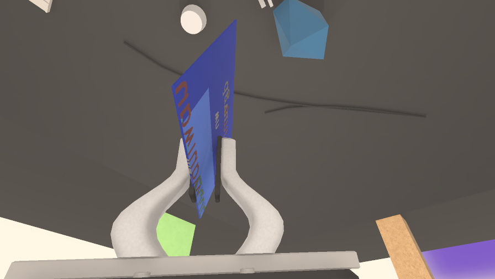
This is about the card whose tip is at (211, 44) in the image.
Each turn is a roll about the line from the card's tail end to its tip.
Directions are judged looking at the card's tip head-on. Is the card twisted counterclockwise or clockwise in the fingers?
Clockwise
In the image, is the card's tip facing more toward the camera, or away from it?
Toward
